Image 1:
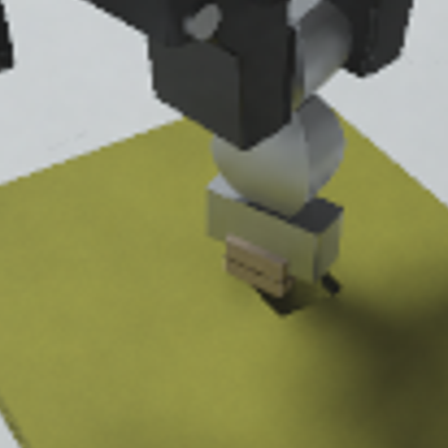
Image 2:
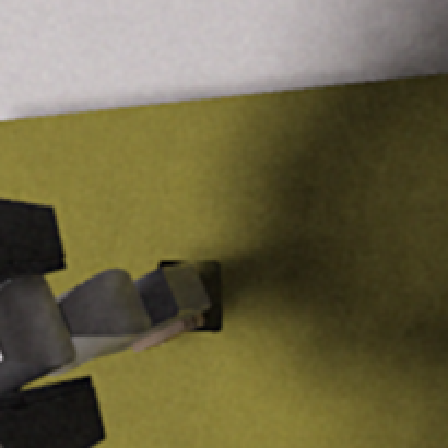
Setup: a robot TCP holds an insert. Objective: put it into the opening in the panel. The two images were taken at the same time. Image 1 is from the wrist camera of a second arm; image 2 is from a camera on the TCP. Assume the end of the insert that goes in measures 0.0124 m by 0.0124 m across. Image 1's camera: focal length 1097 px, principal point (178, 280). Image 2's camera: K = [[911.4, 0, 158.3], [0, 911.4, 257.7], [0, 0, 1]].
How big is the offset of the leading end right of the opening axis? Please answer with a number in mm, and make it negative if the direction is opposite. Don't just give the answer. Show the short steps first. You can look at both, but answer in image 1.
Leading end at (269, 266), opening at (290, 280)
Gap along the axis ≈ 1.2 mm
Pushed straight in, it lands at (269, 271)
Its miss has a component of 21.5 px left
Scale that way ≈ 5.46 px/mm
Offset = 21.5 / 5.46 = 3.9 mm
Answer: -3.9
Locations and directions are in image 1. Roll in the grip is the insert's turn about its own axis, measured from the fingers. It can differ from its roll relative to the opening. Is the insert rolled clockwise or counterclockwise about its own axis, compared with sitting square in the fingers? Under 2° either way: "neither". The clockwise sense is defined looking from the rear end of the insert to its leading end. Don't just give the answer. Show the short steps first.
Across its leading end, its midline runs from (243, 254) to (297, 279)
Square in the fingers, that would run from (246, 251) to (293, 282)
So it's rolled about 11° counterclockwise
Answer: Counterclockwise
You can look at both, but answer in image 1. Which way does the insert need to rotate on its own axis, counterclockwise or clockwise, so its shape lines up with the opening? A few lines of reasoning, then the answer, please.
Across its leading end, its midline runs from (243, 254) to (297, 279)
Matched to the opening, that would run from (252, 248) to (287, 286)
So it's rolled about 25° counterclockwise
Answer: Clockwise
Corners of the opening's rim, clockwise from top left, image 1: (237, 271), (300, 244), (345, 289), (280, 318)
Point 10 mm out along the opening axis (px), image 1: (293, 240)
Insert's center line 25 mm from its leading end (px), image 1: (277, 160)
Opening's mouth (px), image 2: (189, 295)
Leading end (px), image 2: (169, 306)
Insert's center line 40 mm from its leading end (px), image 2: (40, 331)
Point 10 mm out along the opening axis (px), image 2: (163, 301)
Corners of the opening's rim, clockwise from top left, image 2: (157, 259), (220, 259), (223, 333), (160, 330)
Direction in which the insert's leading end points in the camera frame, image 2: [0.52, -0.06, 0.85]
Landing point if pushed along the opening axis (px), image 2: (172, 305)
